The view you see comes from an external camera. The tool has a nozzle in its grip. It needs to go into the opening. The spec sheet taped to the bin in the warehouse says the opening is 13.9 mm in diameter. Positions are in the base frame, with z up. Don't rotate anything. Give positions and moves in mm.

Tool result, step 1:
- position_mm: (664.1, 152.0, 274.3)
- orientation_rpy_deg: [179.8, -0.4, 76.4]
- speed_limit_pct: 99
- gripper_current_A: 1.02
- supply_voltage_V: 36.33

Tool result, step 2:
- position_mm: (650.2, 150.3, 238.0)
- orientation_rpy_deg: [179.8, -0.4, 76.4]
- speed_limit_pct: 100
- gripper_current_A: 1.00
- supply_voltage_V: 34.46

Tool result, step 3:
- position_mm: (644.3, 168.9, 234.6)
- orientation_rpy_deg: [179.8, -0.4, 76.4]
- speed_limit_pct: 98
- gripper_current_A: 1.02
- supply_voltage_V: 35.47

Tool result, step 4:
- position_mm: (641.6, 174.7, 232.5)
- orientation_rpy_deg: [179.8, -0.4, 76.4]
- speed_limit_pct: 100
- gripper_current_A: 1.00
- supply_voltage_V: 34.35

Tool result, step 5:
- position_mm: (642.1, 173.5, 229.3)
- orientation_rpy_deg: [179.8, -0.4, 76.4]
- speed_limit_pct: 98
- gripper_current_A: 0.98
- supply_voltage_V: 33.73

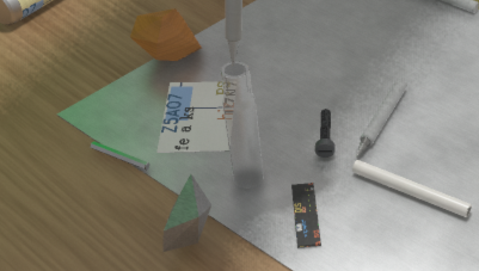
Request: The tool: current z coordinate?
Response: 229.3 mm

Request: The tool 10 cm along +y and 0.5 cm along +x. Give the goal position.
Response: (647.1, 273.5, 229.3)

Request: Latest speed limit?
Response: 98%
